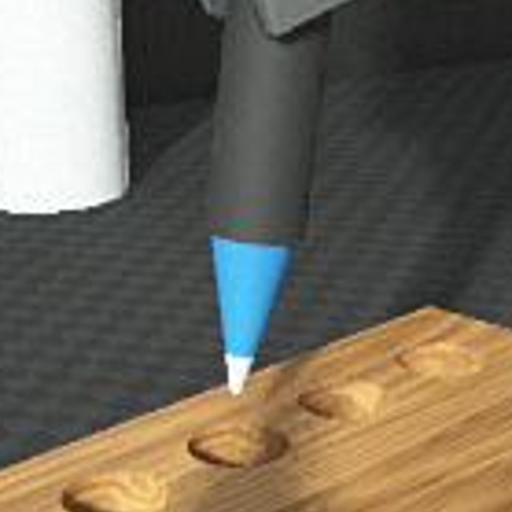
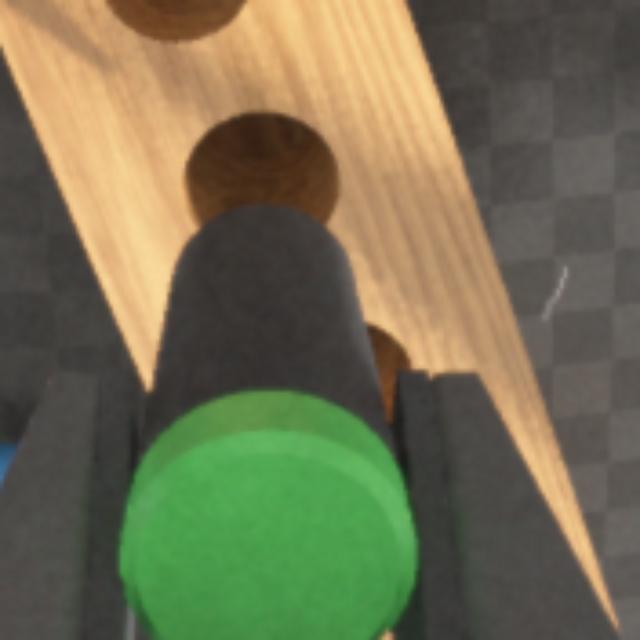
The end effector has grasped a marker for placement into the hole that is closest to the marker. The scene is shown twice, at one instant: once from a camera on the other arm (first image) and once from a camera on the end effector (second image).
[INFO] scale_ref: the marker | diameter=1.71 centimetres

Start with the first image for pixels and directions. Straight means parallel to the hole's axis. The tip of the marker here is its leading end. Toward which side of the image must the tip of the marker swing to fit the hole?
Right
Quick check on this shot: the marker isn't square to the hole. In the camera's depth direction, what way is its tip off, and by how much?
Toward the camera, 4°
